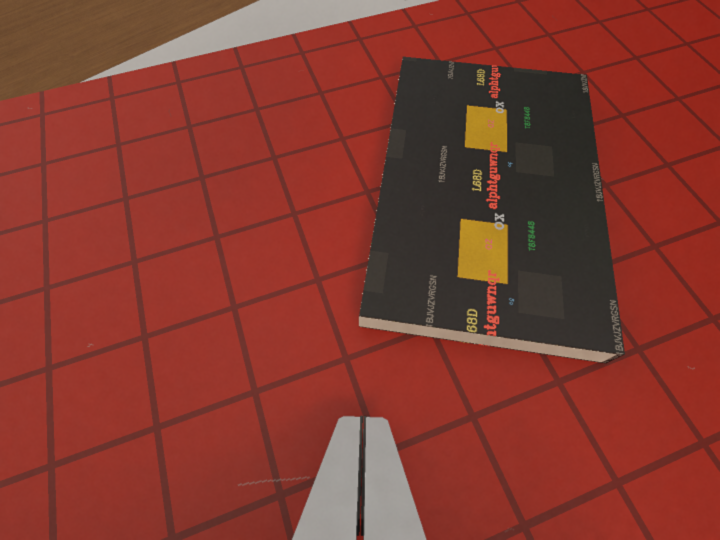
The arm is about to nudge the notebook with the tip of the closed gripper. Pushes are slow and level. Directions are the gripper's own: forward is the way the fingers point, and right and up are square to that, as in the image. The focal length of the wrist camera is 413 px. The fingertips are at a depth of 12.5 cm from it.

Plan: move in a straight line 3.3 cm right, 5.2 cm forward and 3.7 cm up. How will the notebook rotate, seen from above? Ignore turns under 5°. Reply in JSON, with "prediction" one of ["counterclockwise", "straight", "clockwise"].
{"prediction": "straight"}
